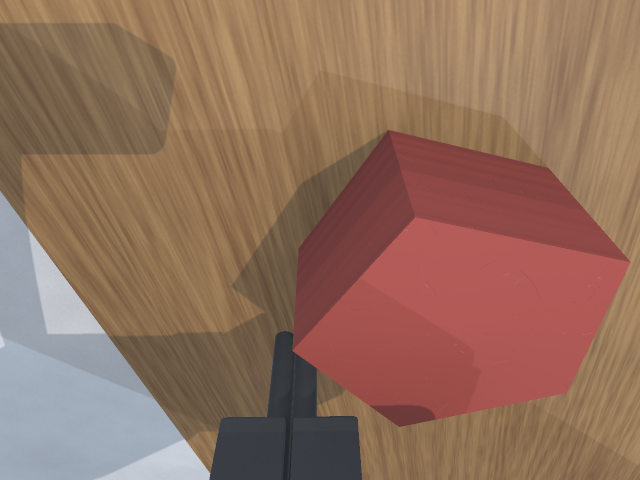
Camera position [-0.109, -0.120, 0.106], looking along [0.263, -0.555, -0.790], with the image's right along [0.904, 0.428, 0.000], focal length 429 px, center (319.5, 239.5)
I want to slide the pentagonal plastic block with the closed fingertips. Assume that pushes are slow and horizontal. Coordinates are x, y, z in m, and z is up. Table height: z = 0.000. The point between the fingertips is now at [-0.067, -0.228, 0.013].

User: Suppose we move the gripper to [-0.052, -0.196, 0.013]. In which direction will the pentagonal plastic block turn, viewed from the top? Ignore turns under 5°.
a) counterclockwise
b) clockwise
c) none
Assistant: c

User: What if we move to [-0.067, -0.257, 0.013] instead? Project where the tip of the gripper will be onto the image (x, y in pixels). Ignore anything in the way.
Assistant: [265, 387]

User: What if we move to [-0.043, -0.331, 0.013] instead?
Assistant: [257, 479]
